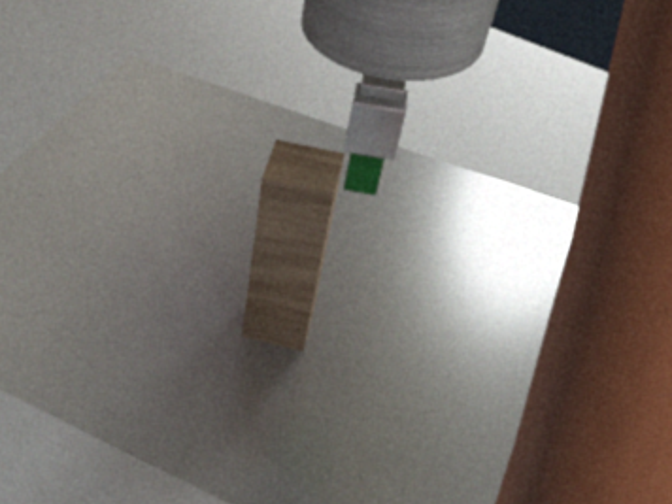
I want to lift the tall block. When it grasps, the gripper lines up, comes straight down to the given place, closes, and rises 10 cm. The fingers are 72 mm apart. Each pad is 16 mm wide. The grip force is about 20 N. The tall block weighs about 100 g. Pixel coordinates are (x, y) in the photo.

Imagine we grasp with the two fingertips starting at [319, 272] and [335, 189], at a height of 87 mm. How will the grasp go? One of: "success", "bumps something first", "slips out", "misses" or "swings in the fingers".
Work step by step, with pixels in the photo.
Way in: clear.
The fingers overlap it by 41 mm from their tips.
Width at the pads: 34 mm
Once gripped, the pads press on it head-on.
Weight: about 100 g
Center of mass: [290, 250], 18 mm horizontally from the middle of where it's gripped
The pads can hold that.
Answer: success
